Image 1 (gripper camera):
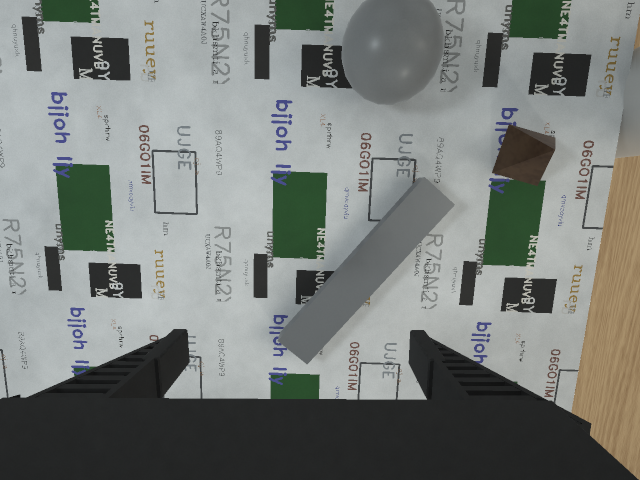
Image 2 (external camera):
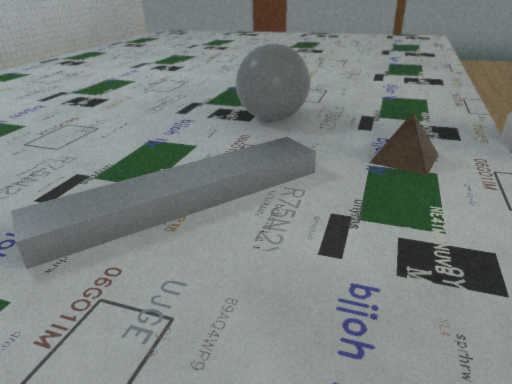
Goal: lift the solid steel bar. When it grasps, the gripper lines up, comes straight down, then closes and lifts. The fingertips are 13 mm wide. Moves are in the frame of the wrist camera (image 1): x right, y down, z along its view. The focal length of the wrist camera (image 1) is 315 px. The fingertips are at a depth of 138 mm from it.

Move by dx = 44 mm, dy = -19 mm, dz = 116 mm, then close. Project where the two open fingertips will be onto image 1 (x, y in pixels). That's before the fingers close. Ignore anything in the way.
[303, 274] and [422, 274]

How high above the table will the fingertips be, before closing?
13 mm

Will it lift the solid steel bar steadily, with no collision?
No.

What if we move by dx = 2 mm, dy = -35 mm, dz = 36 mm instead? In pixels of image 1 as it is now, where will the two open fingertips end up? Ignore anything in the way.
[219, 261] and [393, 261]

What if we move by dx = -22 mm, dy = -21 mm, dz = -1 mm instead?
[138, 299] and [359, 300]

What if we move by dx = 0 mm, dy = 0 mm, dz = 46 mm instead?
[222, 319] and [386, 320]

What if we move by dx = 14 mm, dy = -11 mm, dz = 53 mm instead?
[249, 298] and [407, 298]
